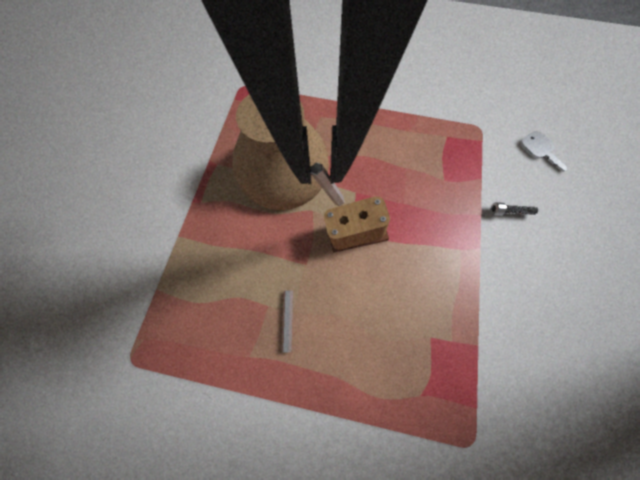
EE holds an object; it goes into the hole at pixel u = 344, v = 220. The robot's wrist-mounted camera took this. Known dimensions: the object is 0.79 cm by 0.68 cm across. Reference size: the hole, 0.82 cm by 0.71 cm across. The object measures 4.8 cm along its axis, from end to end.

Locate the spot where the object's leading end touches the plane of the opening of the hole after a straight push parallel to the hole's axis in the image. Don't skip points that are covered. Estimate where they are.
[342, 213]
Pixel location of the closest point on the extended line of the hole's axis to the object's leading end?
[341, 208]
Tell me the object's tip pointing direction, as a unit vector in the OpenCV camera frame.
[0.33, 0.23, 0.92]
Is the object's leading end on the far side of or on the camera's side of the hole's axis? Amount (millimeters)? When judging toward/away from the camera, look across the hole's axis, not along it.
far side, 5.7 mm
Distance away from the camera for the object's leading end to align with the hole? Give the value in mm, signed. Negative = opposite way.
-5.7
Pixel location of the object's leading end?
[339, 201]
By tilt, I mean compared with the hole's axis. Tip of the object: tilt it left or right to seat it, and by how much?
Left by 11°
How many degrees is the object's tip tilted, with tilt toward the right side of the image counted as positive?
11°
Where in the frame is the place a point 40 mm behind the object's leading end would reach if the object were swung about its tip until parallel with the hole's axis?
[333, 171]
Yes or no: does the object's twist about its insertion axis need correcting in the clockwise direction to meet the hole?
No
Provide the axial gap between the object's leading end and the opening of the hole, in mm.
23.5 mm
